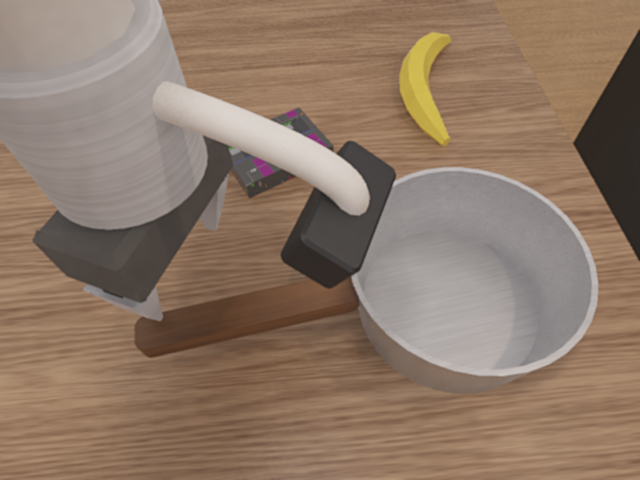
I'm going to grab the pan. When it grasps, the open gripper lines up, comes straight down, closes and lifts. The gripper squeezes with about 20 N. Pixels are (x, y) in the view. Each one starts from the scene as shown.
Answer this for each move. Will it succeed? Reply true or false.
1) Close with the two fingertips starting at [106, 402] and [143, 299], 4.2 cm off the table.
false
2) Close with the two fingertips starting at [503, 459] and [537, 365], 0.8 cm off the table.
false
